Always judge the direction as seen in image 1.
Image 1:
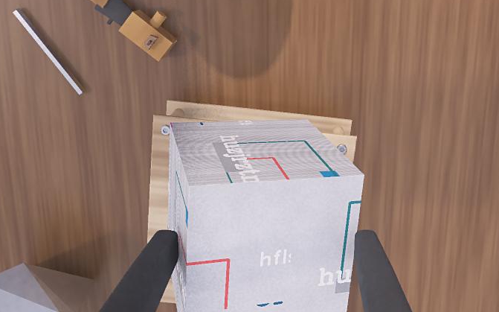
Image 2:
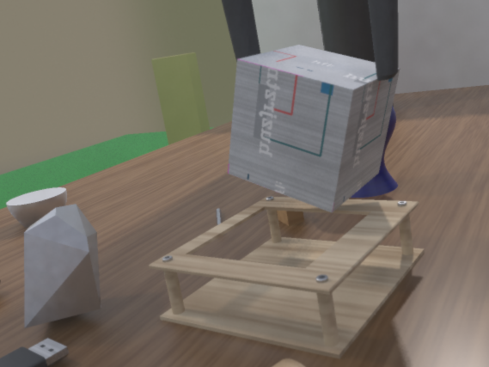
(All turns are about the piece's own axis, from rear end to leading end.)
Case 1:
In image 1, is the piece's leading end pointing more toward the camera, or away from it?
Away
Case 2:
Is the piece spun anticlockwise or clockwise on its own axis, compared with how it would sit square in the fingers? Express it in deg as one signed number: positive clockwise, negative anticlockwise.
+5.3
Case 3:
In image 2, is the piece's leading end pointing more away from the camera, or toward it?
Away
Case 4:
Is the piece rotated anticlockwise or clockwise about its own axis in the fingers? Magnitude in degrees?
5.3 degrees clockwise
